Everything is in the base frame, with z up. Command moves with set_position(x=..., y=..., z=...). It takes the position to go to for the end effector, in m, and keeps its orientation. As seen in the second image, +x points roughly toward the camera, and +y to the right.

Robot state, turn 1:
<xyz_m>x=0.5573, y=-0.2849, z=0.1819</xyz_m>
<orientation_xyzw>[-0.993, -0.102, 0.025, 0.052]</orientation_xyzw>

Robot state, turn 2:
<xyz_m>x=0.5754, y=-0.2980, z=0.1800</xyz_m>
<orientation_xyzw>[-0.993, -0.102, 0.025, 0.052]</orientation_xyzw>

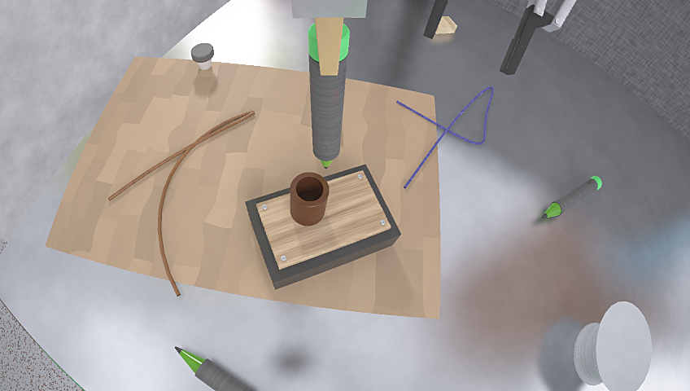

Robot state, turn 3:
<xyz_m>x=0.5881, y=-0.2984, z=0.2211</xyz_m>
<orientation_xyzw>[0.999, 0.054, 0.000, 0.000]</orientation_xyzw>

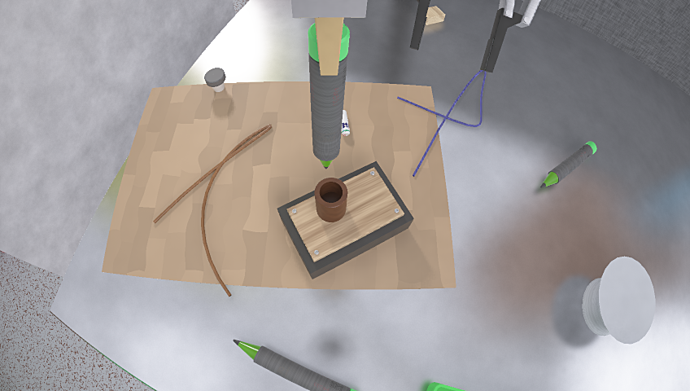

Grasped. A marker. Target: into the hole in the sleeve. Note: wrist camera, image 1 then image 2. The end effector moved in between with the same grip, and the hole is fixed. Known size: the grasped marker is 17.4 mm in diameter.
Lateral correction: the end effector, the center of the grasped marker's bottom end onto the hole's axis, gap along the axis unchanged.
set_position(x=0.5879, y=-0.2949, z=0.2211)

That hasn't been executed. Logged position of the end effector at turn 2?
x=0.5754, y=-0.2980, z=0.1800

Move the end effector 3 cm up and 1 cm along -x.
set_position(x=0.5781, y=-0.2984, z=0.2511)
